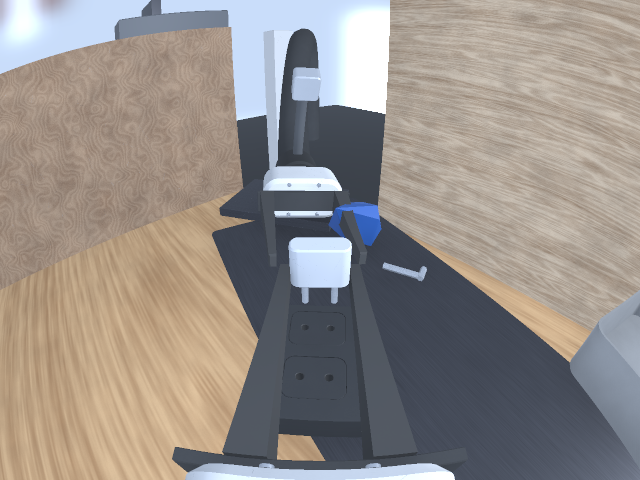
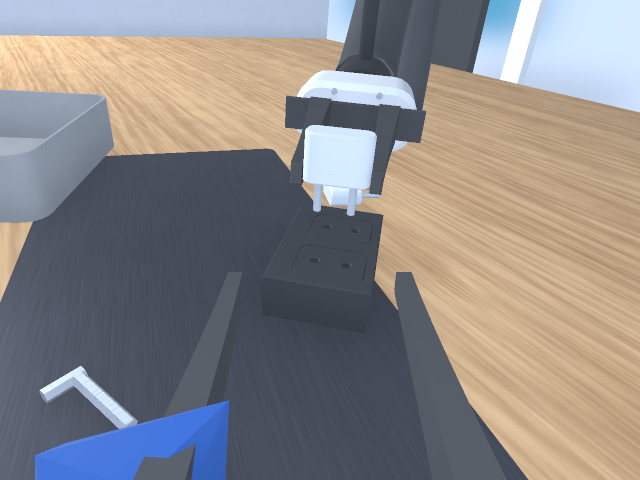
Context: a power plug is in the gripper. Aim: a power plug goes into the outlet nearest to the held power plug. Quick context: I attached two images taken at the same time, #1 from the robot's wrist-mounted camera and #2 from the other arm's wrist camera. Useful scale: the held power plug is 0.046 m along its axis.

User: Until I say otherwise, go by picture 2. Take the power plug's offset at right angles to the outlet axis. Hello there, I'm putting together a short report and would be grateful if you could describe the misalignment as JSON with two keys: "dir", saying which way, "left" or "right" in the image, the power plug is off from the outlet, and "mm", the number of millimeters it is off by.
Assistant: {"dir": "left", "mm": 1.1}
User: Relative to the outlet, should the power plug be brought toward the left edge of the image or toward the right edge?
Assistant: It should be brought toward the right edge.
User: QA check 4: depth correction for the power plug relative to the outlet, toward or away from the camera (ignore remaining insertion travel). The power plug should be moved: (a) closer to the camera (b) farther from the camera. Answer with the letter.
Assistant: a
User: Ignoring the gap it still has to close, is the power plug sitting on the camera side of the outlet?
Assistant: No
